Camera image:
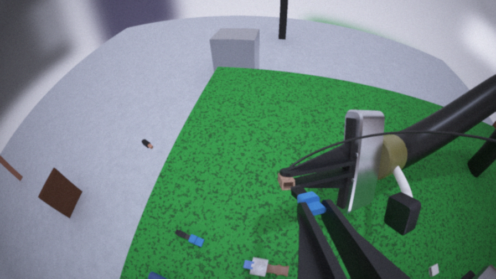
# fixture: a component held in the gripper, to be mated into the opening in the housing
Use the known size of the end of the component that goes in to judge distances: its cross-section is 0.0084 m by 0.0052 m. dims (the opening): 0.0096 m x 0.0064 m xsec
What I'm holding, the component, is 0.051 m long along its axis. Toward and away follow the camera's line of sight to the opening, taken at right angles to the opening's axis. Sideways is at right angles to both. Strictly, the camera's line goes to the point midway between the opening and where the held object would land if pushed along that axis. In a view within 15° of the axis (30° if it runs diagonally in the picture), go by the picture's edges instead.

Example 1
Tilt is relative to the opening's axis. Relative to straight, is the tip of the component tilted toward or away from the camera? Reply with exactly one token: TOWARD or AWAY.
AWAY
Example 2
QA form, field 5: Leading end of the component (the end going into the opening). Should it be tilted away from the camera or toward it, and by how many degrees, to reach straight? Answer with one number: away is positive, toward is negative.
-4°
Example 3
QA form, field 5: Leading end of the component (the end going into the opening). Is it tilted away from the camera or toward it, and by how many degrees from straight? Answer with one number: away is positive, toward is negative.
4°
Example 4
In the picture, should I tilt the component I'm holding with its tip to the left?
No
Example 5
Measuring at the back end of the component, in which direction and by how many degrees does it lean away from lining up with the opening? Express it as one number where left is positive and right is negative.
-6°
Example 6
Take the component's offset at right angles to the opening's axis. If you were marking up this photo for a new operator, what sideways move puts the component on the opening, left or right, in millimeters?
Left, 3.8 mm
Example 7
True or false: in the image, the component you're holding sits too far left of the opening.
False
